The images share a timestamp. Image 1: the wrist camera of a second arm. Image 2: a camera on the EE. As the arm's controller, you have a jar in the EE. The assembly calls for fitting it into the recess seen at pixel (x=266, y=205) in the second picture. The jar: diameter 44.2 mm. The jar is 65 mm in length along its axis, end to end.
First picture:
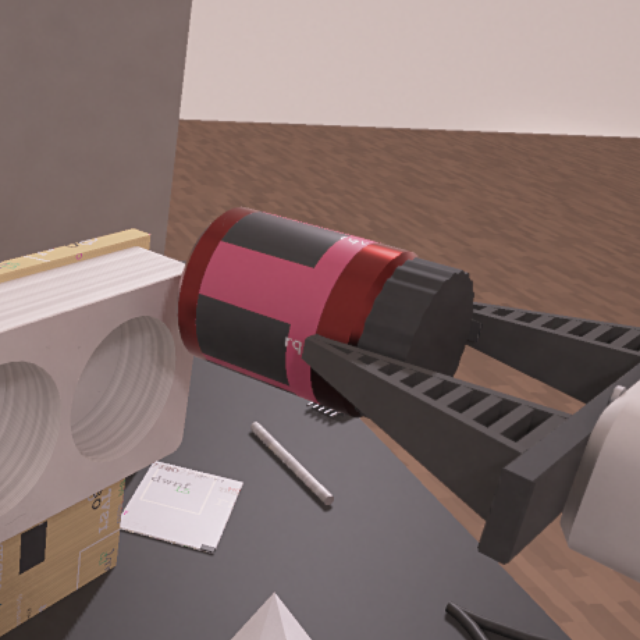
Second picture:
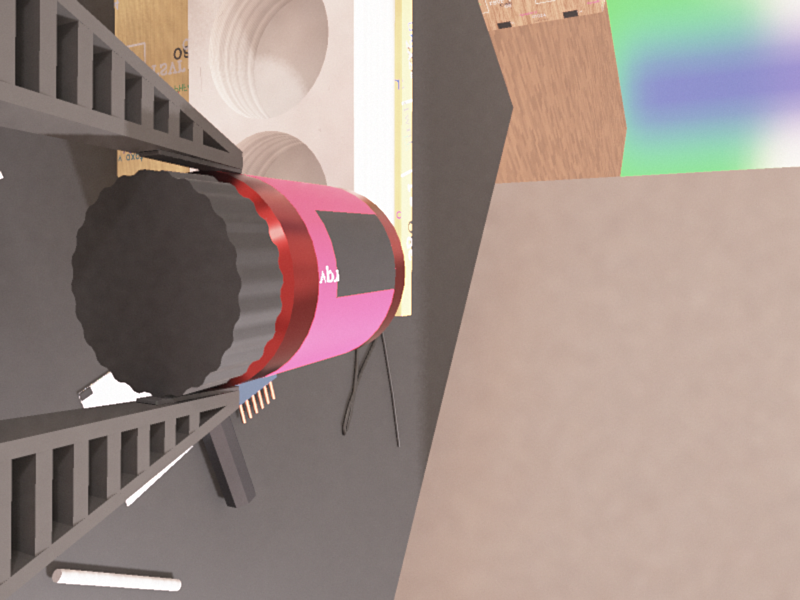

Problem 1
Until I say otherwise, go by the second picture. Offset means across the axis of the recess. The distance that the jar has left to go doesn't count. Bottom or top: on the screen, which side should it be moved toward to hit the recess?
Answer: top
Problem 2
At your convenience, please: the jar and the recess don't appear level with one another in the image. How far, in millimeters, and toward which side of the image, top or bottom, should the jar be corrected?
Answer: Toward the top, 17.2 mm
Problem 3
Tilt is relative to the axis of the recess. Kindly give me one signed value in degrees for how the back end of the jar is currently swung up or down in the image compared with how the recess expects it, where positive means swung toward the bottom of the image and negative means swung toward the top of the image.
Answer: +2°
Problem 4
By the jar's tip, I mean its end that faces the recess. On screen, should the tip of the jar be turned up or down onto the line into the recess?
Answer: down
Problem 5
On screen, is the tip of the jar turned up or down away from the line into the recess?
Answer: up
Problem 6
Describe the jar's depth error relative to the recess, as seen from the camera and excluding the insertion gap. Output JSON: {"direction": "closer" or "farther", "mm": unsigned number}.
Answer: {"direction": "closer", "mm": 35.1}
